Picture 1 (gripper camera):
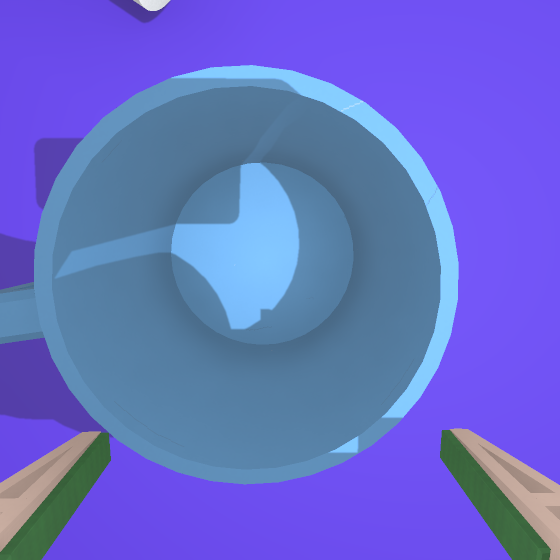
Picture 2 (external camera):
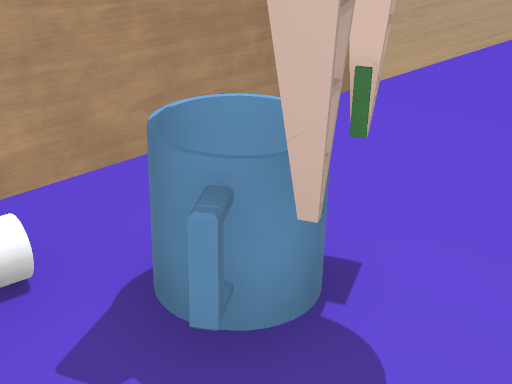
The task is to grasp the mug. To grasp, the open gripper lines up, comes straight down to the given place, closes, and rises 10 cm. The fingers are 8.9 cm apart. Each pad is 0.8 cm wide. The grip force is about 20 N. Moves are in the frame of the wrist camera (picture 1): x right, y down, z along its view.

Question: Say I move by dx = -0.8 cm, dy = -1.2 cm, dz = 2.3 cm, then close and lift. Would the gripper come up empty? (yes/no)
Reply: yes
